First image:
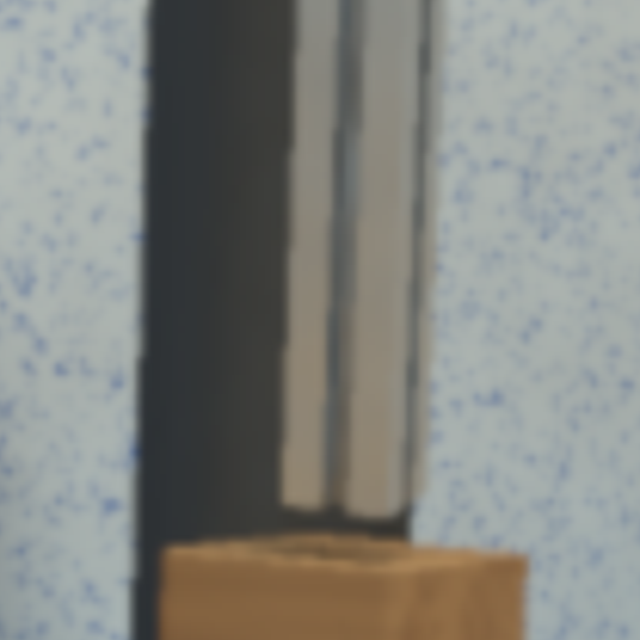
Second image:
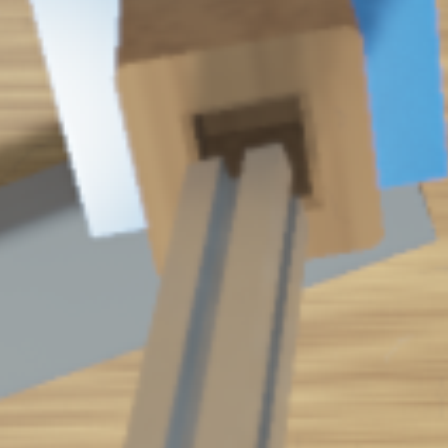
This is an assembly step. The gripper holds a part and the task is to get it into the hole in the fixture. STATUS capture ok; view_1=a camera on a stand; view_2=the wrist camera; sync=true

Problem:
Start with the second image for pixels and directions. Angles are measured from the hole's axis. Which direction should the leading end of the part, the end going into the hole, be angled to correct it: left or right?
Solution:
left
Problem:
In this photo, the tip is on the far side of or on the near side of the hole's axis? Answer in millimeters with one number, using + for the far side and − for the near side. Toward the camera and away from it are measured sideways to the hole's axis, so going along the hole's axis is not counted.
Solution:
1.2
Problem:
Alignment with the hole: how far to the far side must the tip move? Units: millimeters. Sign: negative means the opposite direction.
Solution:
-1.2
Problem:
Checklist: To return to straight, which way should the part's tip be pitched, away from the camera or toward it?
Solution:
The tip should be pitched 6° away from the camera.
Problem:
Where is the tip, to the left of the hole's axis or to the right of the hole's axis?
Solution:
Left
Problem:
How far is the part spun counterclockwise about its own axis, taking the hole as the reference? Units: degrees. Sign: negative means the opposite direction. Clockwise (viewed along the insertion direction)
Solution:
9
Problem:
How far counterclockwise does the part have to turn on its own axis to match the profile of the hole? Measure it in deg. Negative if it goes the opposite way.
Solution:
-9
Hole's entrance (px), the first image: x=348, y=552
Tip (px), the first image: x=355, y=498
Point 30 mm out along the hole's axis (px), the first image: x=359, y=222
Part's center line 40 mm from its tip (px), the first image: x=371, y=59
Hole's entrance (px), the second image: x=253, y=161
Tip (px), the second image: x=248, y=195
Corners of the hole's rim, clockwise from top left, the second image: x=190, y=120, x=300, y=101, x=314, y=200, x=210, y=217
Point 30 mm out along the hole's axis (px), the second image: x=270, y=314
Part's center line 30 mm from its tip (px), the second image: x=216, y=390
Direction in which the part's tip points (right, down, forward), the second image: [0.10, -0.71, 0.69]
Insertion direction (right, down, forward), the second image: [-0.04, -0.63, 0.78]
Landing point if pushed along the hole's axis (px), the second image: x=246, y=172
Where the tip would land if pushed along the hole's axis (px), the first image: x=353, y=554
